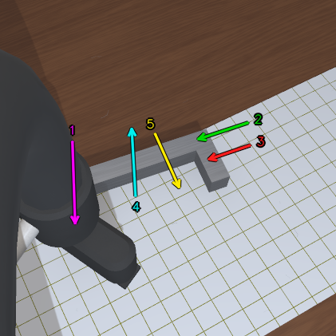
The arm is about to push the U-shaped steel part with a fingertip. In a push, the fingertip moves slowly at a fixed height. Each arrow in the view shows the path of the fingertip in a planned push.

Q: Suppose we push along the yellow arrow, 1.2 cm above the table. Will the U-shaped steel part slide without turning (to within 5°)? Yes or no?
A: No
